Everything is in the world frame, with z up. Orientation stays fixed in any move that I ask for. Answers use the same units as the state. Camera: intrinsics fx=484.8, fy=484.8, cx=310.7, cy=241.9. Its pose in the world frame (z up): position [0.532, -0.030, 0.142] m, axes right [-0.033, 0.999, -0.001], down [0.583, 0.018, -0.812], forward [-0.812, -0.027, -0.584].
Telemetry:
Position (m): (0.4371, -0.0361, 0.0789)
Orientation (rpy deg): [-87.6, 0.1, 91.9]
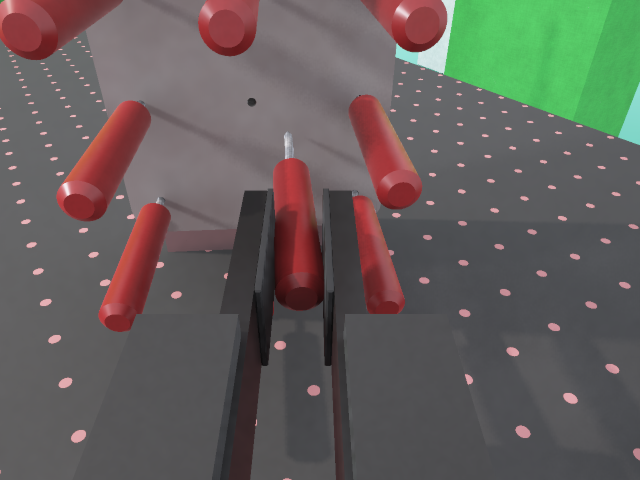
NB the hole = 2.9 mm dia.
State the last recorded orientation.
[-87.6, 0.1, 91.9]
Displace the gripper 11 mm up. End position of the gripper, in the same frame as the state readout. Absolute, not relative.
(0.4371, -0.0361, 0.0899)
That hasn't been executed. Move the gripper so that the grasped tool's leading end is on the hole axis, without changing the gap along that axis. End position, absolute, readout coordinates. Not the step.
(0.4382, -0.0472, 0.0883)
